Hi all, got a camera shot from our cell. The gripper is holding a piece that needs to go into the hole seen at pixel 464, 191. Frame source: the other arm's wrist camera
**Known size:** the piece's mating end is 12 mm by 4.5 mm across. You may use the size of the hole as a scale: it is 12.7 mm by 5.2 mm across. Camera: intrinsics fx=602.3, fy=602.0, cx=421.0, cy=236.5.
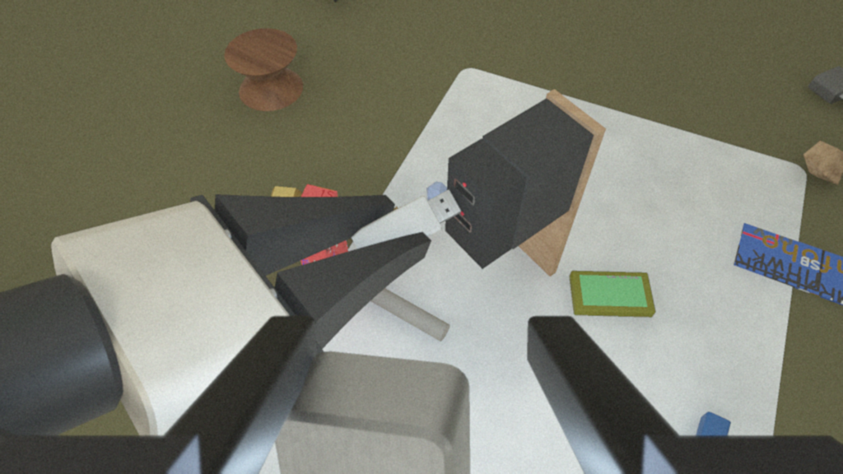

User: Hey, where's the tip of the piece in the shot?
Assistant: (455, 200)

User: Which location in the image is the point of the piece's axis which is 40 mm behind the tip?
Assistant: (381, 240)

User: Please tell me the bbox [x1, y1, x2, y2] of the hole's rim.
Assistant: [455, 179, 473, 203]

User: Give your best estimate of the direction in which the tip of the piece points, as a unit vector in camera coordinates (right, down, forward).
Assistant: [0.88, -0.48, 0.03]

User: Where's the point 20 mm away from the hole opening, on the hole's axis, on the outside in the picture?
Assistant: (430, 213)

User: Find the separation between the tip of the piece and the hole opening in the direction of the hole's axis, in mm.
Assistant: 2.0 mm

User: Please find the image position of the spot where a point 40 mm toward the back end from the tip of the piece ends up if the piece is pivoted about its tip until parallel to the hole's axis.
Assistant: (387, 243)

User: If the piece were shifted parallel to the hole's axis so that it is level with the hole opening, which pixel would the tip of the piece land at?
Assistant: (458, 198)

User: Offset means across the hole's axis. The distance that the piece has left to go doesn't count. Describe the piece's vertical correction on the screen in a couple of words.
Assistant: Move it up

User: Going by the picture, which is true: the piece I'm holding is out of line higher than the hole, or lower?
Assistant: lower

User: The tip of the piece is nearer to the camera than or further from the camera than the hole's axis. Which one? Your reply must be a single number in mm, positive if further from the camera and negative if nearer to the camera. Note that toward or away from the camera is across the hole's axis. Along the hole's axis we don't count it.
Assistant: 9.5

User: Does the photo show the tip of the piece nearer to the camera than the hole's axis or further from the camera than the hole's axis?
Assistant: Further

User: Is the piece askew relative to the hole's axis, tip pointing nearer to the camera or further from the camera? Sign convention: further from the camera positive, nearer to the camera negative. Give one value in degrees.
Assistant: -18

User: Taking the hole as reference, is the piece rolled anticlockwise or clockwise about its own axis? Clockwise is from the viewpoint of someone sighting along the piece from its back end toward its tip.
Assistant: Clockwise

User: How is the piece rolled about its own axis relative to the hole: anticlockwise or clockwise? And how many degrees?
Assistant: Clockwise, 22 degrees

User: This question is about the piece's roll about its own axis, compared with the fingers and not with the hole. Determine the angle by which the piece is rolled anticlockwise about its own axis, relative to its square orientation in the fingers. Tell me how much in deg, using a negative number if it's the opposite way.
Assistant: -20
